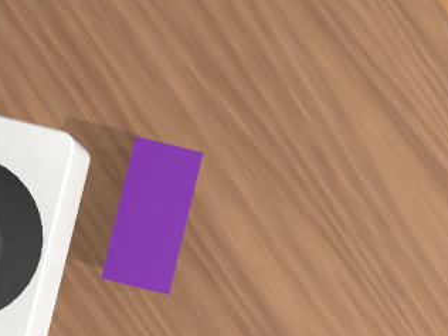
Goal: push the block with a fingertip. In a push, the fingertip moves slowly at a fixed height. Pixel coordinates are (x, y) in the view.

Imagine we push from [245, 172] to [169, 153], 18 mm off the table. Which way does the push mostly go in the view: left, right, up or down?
left

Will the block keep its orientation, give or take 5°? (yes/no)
no
